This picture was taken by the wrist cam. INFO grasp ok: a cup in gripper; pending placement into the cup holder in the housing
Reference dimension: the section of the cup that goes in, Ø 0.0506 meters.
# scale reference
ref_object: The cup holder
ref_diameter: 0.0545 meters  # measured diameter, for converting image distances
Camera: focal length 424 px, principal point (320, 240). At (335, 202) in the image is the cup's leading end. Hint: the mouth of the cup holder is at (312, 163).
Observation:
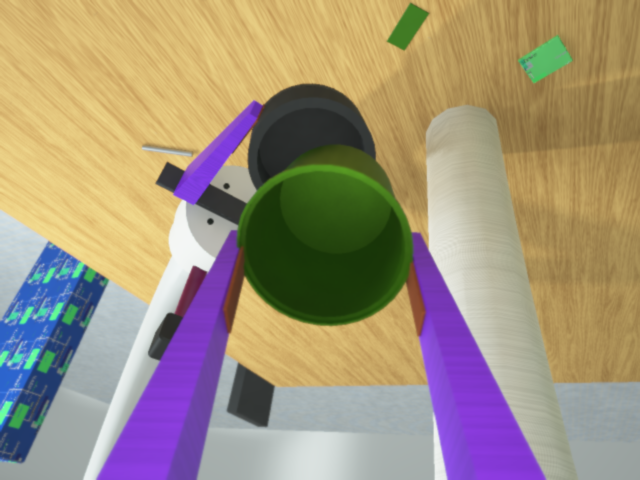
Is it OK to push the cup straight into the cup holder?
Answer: No. Tilt the cup's back end 8.7° right and 10.8° farther from the camera, pivoting on its leading end. Move the cup 7 mm left and 6 mm closer to the camera. Then slide it straight in.

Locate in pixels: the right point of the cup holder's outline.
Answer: (366, 153)

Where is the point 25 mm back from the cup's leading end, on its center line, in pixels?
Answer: (330, 223)

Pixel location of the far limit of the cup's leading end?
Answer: (342, 254)

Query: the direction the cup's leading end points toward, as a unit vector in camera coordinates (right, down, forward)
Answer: [0.11, -0.40, 0.91]

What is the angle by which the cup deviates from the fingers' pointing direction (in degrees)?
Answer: 13.8

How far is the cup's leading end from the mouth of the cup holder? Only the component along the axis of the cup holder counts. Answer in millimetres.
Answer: 33 mm

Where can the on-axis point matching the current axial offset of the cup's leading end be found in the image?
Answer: (316, 193)

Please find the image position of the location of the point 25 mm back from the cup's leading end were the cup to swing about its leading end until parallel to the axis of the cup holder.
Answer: (341, 232)

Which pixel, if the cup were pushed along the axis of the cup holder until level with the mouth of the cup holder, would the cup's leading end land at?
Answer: (328, 171)
